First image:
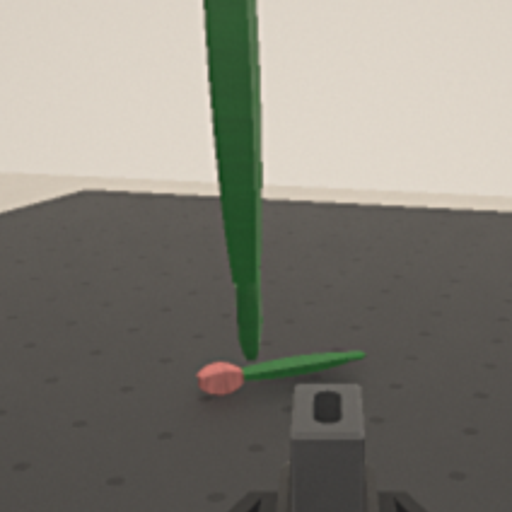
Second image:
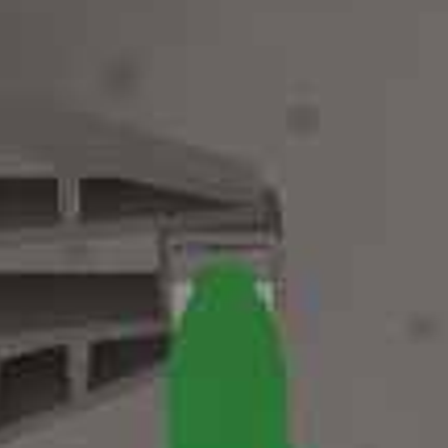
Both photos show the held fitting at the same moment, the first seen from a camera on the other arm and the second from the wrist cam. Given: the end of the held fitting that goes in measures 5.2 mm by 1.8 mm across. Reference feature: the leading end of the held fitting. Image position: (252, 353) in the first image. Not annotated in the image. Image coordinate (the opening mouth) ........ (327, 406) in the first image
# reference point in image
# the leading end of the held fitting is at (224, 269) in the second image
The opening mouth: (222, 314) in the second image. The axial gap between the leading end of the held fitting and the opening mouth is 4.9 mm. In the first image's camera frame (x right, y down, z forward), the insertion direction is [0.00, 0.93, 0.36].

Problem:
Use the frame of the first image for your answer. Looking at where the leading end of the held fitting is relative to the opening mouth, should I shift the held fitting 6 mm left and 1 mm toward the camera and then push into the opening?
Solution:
Not yet. That move goes the wrong way. Shift the held fitting 6 mm right and 1 mm toward the camera. Then slide it straight in.

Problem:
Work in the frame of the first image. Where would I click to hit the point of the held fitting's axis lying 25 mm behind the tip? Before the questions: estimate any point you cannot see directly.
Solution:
(234, 47)

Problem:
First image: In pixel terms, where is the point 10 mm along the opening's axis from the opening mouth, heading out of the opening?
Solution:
(327, 299)

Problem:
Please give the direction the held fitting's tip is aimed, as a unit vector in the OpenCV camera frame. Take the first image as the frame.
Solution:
[0.02, 0.93, 0.36]

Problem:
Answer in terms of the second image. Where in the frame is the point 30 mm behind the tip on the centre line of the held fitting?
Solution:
(228, 429)

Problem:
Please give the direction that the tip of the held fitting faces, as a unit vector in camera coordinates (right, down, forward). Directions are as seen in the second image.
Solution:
[0.01, -0.30, 0.96]

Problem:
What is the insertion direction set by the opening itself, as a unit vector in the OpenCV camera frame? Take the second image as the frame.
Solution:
[0.01, -0.32, 0.95]

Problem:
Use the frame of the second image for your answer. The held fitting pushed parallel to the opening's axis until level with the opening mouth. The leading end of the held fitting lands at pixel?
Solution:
(224, 249)

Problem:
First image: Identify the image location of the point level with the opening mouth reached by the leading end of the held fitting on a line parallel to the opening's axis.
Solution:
(254, 404)
